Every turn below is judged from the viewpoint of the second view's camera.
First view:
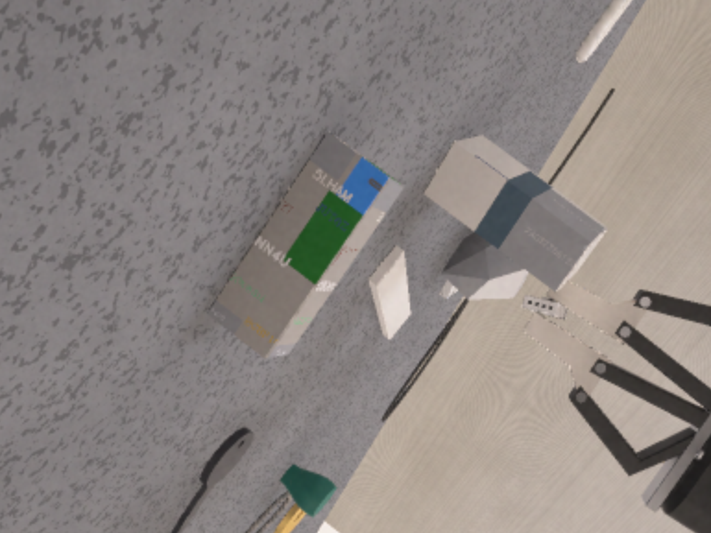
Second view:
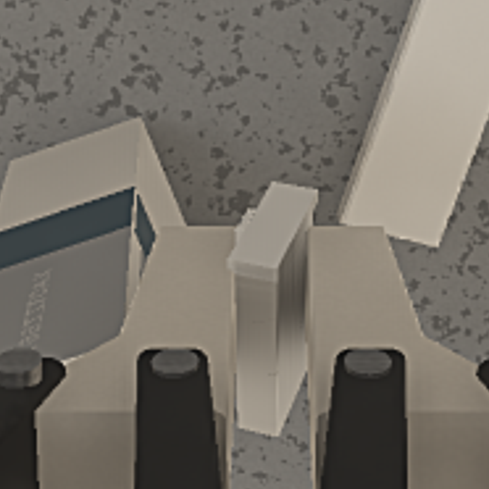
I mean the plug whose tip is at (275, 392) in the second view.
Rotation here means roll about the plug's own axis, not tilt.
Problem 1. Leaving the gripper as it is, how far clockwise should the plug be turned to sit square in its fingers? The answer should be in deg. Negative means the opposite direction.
-18.2

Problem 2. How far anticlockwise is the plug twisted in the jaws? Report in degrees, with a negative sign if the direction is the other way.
-18.2
